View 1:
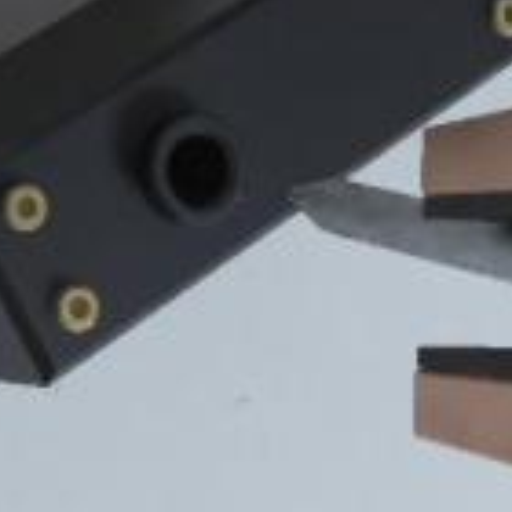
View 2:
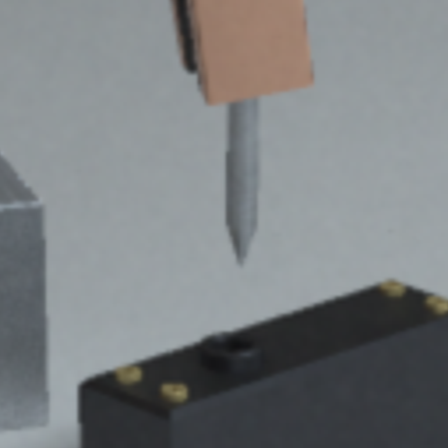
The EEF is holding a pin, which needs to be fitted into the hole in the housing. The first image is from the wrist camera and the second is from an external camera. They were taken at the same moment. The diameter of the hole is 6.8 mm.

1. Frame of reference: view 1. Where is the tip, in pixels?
x=290, y=194
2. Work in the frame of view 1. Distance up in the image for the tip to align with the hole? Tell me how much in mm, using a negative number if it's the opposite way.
2.5
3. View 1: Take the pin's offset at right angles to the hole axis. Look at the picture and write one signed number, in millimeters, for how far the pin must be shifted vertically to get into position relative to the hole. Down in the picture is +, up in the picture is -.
-2.5 mm
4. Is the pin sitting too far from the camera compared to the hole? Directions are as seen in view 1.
Yes
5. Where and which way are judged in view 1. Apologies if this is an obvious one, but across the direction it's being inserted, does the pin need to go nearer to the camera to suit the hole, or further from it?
nearer
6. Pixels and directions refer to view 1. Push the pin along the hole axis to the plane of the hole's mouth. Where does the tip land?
x=210, y=195
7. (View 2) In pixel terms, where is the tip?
x=241, y=265
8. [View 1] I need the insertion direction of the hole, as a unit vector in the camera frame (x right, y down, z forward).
[-0.58, -0.01, 0.81]
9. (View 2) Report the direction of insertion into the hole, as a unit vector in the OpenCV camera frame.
[-0.02, 0.90, 0.44]
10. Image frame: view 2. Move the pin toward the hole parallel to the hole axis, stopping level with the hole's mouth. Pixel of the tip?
x=240, y=347
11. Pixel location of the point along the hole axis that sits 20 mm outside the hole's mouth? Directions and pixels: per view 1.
x=322, y=164
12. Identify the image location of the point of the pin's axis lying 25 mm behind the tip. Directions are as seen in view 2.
x=243, y=115
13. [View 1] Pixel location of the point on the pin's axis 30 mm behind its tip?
x=490, y=245
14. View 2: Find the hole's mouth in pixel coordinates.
x=231, y=342
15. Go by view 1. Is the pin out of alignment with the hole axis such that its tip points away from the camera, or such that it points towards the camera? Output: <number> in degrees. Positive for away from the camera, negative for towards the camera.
2
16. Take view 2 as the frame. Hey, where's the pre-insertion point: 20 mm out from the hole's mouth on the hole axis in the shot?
x=231, y=220
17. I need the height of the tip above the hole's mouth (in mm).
13.5 mm
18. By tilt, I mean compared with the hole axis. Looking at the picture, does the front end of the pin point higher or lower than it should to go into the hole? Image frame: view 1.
higher
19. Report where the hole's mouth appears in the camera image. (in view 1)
x=201, y=168
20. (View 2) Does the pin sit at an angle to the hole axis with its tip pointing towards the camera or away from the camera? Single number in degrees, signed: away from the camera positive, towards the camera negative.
8
